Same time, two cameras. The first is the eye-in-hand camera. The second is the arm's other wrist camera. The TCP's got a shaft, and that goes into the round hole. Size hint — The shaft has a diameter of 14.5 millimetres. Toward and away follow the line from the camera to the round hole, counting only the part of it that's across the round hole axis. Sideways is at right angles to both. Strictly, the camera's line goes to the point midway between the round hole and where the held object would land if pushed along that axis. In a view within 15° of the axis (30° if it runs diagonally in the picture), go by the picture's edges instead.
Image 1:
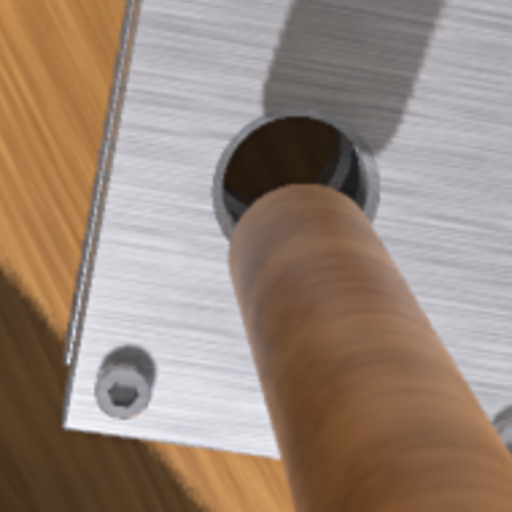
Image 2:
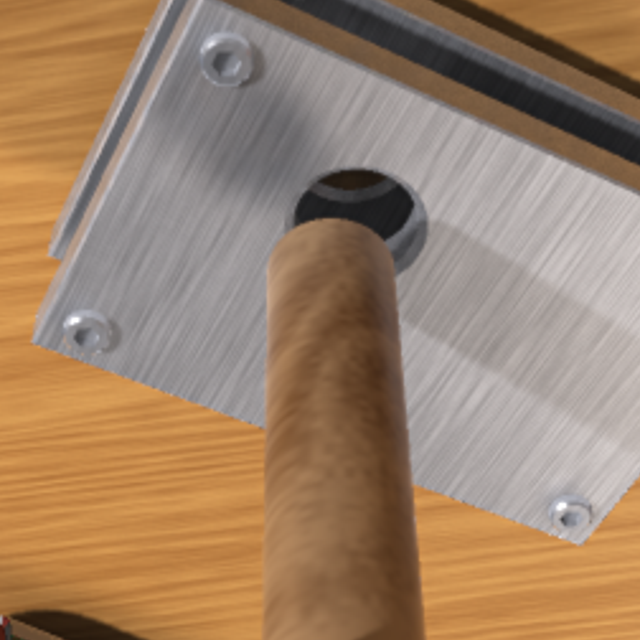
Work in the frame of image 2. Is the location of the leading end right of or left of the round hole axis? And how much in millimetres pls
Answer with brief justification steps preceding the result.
Leading end at [330, 262], round hole at [356, 228]
Gap along the axis ≈ 9.5 mm
Pushed straight in, it lands at [328, 216]
Its miss has a component of 26.7 px left
Scale that way ≈ 8.37 px/mm
Offset = 26.7 / 8.37 = 3.2 mm
So: 3.2 mm left
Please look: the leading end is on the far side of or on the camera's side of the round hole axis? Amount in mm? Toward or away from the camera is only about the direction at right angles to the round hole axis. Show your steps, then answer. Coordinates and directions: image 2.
Image 2: leading end at [330, 262], round hole at [356, 228]
Image 1: leading end at [300, 251], round hole at [296, 191]
Let g be the gap along the axis, d the offset away from image 2's camera, and s the offset to the right in image 2
s ≈ -3.2 mm
In image 2 it looks 3.7 mm out along the axis: 0.55 g + 0.83 d + 0.01 s = 3.7
In image 1 it looks -2.2 mm across the axis (right is positive): 0.99 d + 0.12 s = -2.2
Solving: g = 9.6 mm, d = -1.8 mm
So: 1.8 mm to the camera's side
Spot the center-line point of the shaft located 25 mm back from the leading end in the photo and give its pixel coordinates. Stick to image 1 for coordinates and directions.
[336, 335]
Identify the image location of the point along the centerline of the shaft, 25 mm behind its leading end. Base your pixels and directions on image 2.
[335, 400]
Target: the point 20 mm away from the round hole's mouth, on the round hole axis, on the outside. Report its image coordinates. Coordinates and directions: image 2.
[361, 328]
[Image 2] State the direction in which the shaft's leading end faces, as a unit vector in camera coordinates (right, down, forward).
[-0.02, -0.65, 0.76]
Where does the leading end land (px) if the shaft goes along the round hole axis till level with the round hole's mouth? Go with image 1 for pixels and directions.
[289, 225]
